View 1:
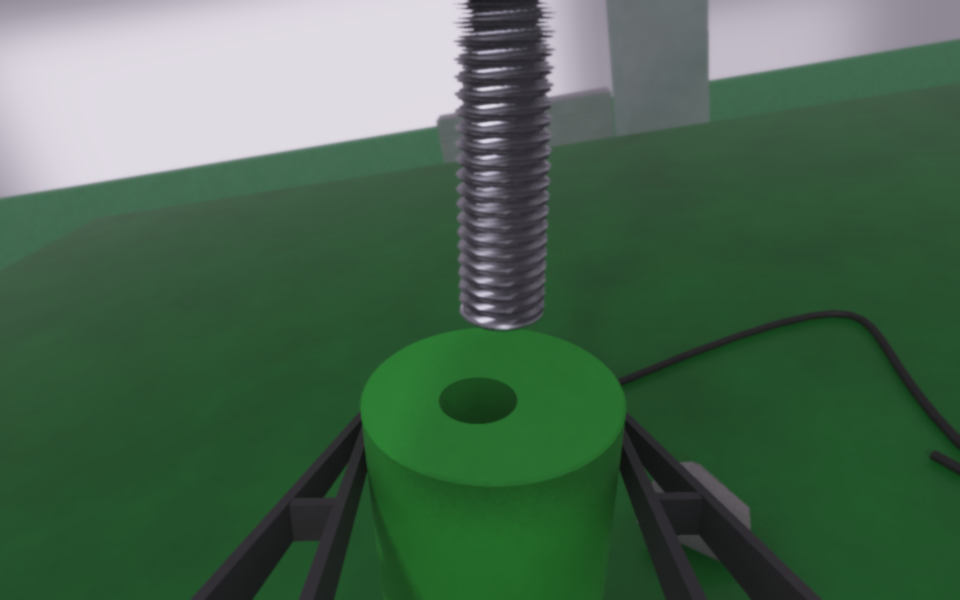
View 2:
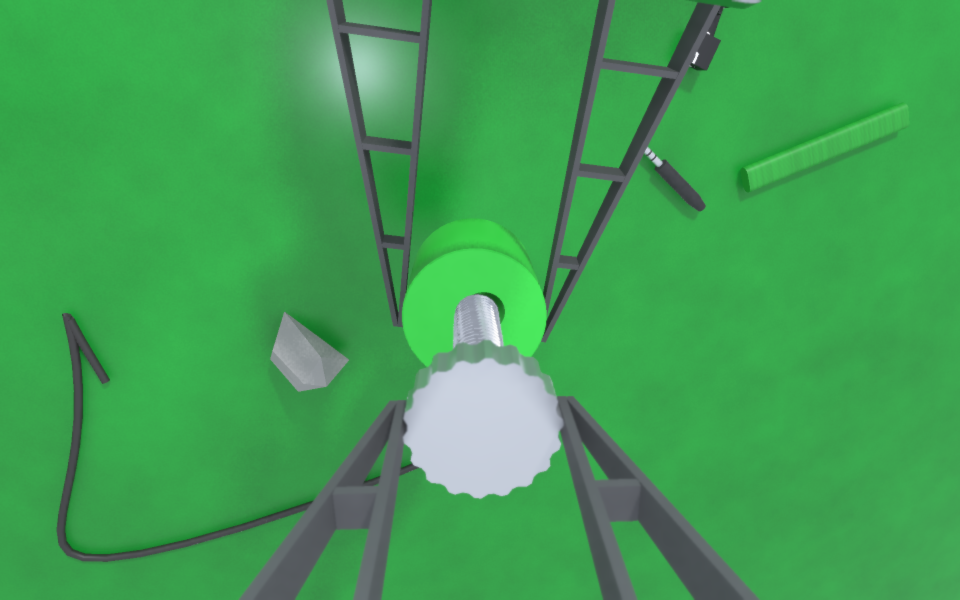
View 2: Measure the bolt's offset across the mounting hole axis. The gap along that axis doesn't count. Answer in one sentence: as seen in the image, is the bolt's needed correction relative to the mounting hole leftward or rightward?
Its needed correction is rightward.
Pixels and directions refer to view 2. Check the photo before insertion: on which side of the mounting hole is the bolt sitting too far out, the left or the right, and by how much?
The left, 2.1 mm
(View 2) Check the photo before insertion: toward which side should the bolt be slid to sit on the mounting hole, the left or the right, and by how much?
The right, 2.1 mm
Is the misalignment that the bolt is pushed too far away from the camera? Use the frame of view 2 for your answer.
No
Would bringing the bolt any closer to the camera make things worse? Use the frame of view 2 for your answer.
Yes
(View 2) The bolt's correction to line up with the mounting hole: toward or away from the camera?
Away
